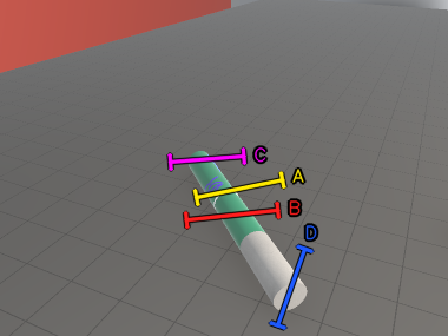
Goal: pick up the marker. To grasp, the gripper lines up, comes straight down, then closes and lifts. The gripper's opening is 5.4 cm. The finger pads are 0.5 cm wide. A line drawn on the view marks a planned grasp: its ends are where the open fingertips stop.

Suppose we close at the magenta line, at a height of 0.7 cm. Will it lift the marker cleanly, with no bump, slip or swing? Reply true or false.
false
